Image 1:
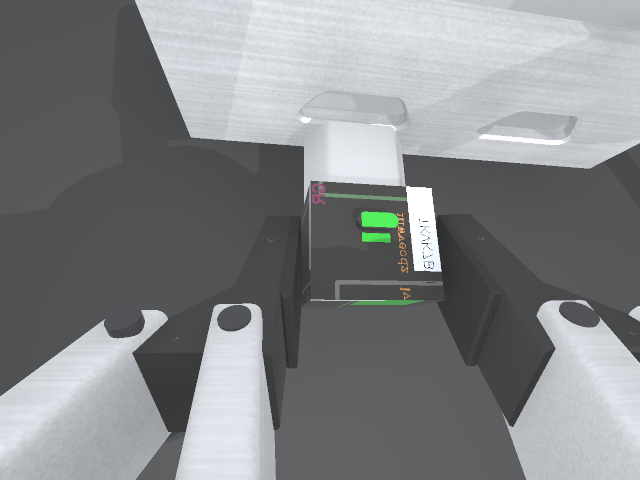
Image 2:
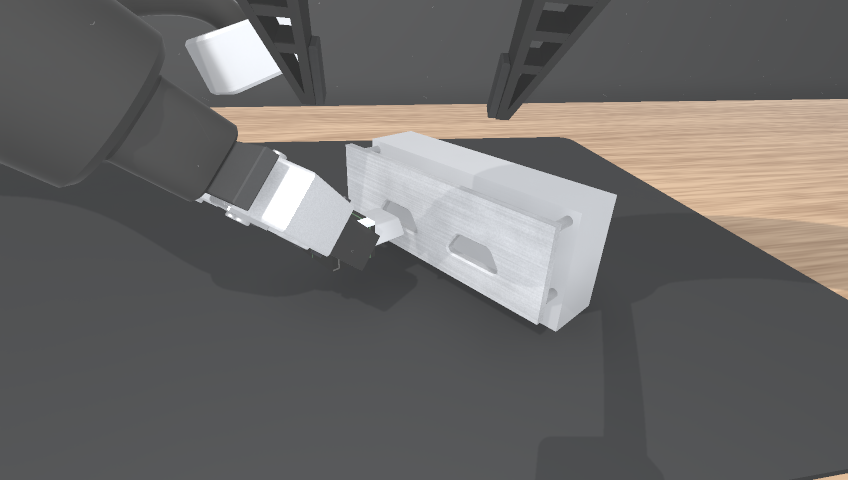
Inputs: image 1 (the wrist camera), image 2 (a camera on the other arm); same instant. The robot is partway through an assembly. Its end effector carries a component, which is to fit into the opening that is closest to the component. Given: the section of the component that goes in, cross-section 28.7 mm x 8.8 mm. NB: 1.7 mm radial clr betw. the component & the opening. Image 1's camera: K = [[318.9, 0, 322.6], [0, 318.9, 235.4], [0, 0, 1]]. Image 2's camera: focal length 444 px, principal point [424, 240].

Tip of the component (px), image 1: [357, 132]
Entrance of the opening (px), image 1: [357, 111]
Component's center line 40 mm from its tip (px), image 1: [364, 276]
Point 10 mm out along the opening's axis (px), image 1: [359, 142]
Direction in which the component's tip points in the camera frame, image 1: [-0.01, -0.96, 0.29]
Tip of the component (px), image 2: [388, 219]
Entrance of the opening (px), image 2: [397, 215]
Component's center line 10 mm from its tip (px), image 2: [374, 224]
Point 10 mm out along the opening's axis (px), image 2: [384, 220]
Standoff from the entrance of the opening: 0.0067 m
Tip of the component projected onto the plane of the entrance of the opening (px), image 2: [397, 216]
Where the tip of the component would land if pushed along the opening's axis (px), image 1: [356, 112]
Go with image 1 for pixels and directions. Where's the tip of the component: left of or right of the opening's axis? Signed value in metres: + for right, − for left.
-0.0004
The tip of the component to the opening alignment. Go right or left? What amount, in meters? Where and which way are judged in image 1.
Right, 0.0004 m
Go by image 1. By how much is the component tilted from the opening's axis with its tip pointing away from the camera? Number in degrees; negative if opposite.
+1
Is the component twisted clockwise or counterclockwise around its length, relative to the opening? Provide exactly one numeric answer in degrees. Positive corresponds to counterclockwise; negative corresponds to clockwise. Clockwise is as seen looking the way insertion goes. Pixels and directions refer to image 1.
0
